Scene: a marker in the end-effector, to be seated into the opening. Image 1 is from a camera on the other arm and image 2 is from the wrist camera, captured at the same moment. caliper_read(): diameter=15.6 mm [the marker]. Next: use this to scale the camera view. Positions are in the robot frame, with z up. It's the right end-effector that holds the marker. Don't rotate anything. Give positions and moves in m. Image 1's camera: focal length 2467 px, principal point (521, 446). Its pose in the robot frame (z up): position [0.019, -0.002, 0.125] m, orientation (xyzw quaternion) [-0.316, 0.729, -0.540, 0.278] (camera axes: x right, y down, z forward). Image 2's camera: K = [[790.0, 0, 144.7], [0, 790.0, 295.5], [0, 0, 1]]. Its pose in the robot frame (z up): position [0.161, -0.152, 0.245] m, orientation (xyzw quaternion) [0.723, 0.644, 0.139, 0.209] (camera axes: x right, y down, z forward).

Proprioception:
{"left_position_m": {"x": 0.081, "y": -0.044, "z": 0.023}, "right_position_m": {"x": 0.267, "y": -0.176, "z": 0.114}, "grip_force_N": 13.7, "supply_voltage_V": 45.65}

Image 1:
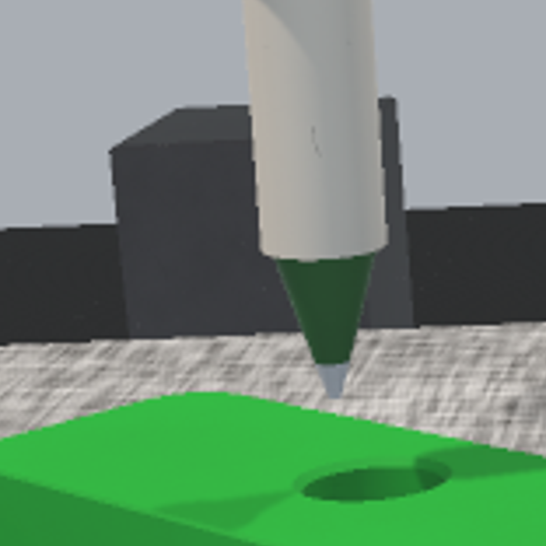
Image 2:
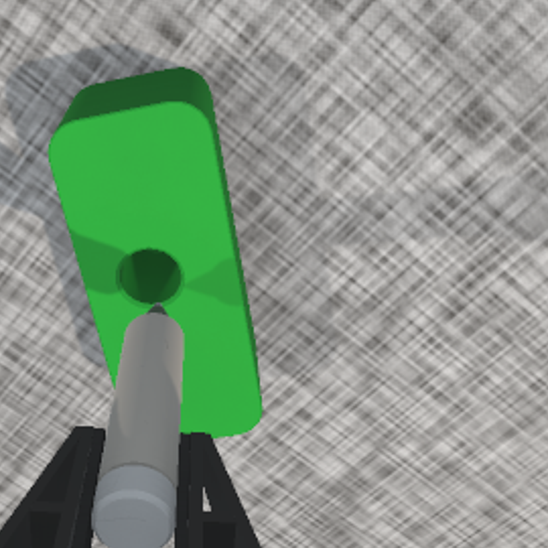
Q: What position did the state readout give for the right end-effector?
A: {"x": 0.267, "y": -0.176, "z": 0.114}
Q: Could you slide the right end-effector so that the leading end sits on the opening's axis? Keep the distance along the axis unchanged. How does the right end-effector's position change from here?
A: {"x": -0.003, "y": -0.003, "z": 0.000}
